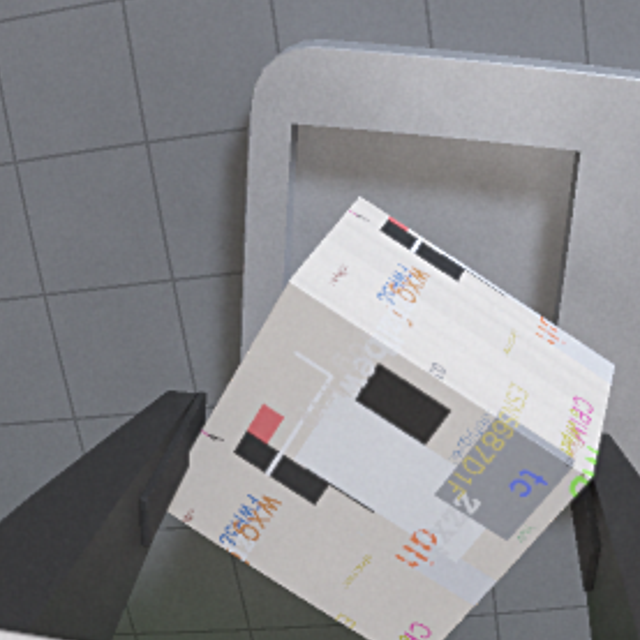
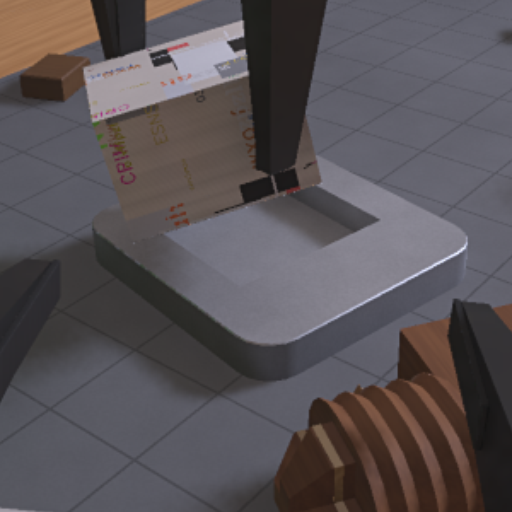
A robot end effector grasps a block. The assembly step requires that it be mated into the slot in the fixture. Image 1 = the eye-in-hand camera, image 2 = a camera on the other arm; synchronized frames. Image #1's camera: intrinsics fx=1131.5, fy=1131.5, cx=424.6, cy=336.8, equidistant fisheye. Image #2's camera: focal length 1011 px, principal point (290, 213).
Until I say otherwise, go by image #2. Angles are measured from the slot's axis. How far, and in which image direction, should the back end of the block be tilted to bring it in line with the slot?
12° to the right
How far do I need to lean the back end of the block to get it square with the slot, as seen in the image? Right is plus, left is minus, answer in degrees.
12°
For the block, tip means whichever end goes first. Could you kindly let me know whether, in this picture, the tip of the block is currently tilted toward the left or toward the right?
The tip is tilted toward the right.
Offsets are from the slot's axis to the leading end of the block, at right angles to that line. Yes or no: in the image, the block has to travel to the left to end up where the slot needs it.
No
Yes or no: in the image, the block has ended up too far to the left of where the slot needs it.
Yes
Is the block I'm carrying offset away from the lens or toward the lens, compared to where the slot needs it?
It's offset toward the lens.
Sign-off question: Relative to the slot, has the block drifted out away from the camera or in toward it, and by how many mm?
In toward the camera, 8.8 mm
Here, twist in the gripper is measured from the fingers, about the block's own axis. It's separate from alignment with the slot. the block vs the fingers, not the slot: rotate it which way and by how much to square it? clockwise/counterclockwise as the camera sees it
counterclockwise, 26°
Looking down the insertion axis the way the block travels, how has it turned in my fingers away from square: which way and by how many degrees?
Clockwise, 26 degrees
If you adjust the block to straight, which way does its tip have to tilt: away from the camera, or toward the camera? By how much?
Away from the camera, 4 degrees
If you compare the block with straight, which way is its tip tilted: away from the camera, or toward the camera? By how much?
Toward the camera, 4 degrees
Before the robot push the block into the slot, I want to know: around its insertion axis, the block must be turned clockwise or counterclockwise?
Counterclockwise
